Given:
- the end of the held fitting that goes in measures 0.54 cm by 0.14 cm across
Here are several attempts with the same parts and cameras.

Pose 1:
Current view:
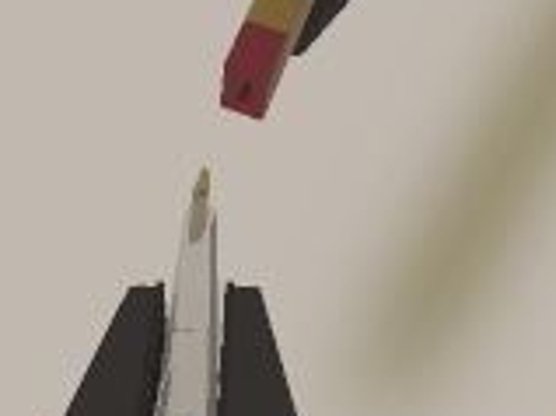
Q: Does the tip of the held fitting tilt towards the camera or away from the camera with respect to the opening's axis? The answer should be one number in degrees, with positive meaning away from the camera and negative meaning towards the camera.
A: 17
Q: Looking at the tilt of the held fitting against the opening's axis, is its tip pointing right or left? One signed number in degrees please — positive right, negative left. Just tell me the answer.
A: -15
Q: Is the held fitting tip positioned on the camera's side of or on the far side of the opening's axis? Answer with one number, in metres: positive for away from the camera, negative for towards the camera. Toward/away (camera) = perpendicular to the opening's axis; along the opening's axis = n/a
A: 0.010
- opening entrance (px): (244, 91)
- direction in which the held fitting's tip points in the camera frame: [-0.01, -0.52, 0.85]

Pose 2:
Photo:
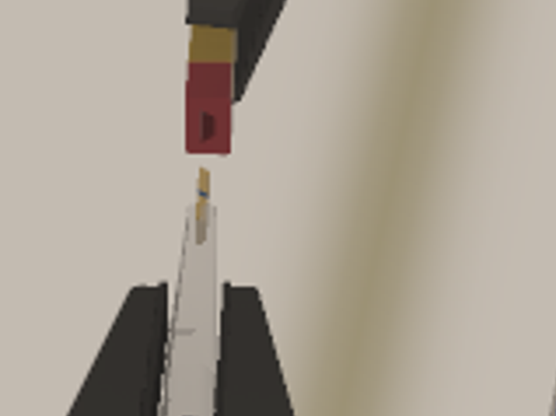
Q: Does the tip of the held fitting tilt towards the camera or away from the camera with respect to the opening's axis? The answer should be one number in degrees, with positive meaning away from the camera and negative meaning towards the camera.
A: 0
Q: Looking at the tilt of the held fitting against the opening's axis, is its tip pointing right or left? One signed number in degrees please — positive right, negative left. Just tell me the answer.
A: 0
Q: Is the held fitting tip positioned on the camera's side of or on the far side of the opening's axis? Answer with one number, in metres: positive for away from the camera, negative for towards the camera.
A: 0.000
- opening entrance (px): (207, 126)
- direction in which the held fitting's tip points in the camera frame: [-0.01, -0.52, 0.85]

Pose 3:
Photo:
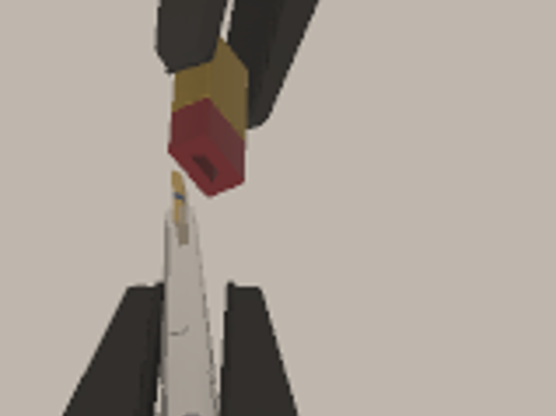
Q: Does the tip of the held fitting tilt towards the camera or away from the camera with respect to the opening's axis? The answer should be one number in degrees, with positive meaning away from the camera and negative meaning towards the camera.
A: 2
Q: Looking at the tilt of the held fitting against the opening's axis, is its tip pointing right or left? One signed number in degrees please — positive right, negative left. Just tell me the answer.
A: -5
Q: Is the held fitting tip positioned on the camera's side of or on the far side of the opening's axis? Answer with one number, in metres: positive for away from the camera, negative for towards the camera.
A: -0.002
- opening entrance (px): (206, 166)
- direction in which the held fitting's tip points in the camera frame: [-0.11, -0.50, 0.86]

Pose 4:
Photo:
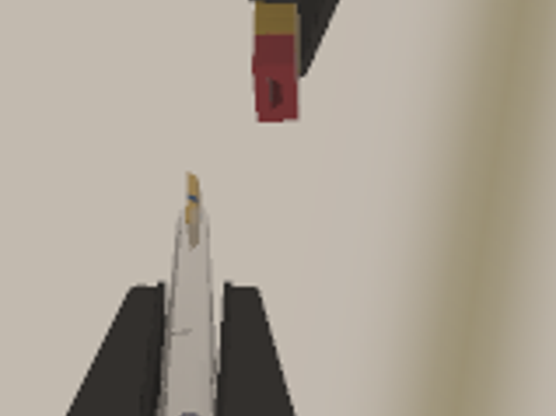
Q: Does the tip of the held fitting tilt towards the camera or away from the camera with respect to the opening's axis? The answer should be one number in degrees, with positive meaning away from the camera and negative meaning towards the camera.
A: 0
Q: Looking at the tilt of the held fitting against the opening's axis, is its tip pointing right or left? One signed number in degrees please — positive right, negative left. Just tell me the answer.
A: -2
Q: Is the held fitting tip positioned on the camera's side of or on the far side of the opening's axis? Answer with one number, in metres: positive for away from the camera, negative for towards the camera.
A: -0.002
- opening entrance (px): (275, 93)
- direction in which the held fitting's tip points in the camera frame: [-0.05, -0.48, 0.88]

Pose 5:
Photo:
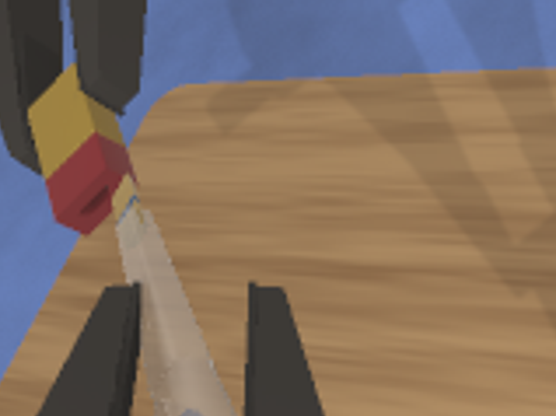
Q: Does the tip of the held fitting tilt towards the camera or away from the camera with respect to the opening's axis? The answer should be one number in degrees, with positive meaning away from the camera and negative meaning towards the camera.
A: 0
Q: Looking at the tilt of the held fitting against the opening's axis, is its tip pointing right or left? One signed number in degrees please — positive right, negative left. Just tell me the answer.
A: 0
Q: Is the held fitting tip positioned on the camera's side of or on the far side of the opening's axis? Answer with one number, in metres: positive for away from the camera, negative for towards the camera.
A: -0.004
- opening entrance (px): (96, 202)
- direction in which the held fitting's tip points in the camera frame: [-0.31, -0.48, 0.82]

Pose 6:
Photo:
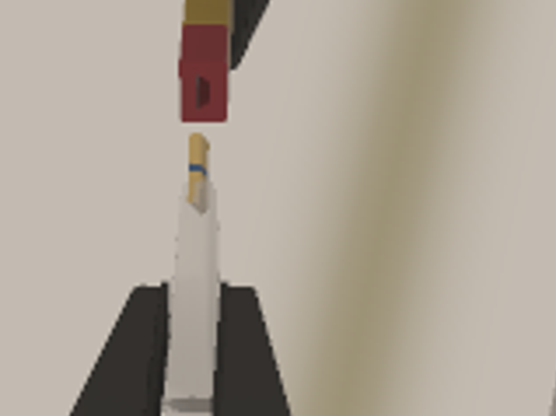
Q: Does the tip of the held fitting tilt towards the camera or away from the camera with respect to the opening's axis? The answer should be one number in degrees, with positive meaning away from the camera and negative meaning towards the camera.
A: -26
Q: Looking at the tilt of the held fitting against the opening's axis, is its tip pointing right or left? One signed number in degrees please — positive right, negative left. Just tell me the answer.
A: -2
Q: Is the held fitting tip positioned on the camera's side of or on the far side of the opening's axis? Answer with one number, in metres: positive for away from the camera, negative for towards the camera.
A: 0.001
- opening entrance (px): (203, 92)
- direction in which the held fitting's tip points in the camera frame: [-0.01, -0.84, 0.54]

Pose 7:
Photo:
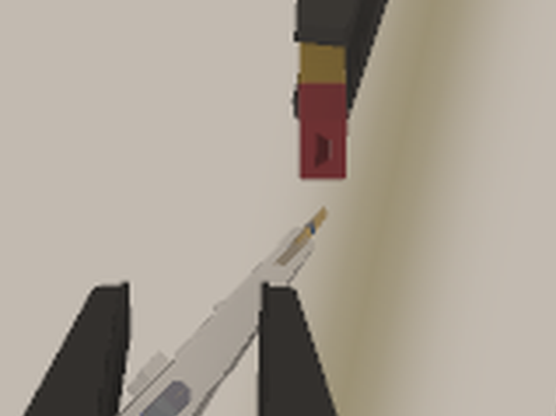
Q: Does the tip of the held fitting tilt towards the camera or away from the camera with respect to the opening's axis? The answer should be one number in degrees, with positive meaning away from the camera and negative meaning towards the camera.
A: 14
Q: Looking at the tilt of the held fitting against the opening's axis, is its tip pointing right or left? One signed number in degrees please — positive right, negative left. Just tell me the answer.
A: 25
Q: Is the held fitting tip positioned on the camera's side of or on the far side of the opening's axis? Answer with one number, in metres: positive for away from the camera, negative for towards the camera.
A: 0.010
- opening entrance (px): (322, 150)
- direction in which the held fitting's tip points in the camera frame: [0.41, -0.28, 0.87]

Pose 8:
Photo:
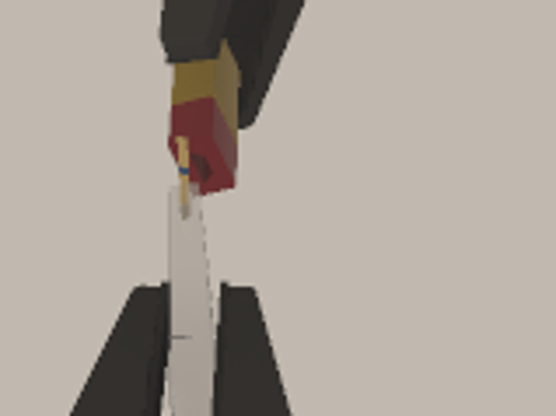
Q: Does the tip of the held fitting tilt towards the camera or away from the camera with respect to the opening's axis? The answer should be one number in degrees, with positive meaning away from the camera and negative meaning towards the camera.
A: -19
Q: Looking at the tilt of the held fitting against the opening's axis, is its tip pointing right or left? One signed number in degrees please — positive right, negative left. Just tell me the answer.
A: -6
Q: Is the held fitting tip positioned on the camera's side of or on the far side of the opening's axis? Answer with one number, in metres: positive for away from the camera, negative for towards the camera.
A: -0.008
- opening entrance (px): (202, 166)
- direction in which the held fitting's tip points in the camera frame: [-0.10, -0.79, 0.60]
